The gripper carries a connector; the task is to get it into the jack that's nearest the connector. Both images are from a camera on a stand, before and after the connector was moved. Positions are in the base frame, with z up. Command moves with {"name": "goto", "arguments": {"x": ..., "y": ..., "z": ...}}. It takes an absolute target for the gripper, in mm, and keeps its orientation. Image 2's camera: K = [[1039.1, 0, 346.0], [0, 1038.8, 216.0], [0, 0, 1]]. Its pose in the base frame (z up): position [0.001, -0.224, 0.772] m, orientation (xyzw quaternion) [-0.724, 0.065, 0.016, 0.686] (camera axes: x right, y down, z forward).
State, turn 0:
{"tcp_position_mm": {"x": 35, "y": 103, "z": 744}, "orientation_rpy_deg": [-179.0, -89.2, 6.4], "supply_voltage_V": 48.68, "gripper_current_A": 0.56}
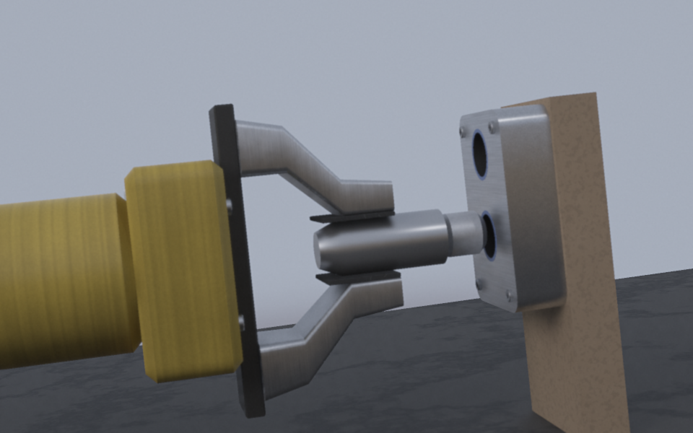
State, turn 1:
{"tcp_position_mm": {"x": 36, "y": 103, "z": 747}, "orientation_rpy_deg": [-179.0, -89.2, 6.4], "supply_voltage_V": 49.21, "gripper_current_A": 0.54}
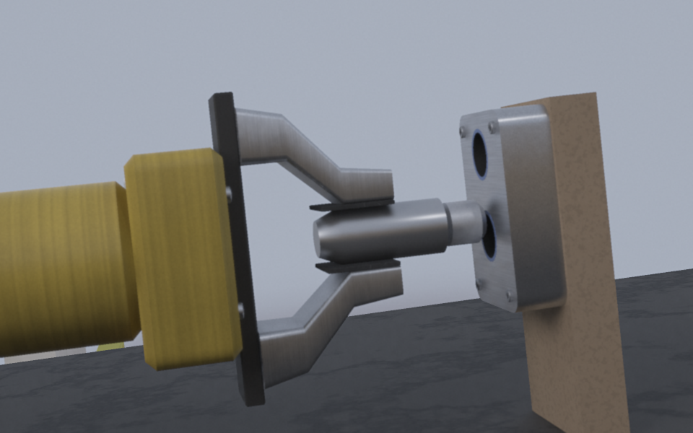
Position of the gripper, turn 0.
{"x": 35, "y": 103, "z": 744}
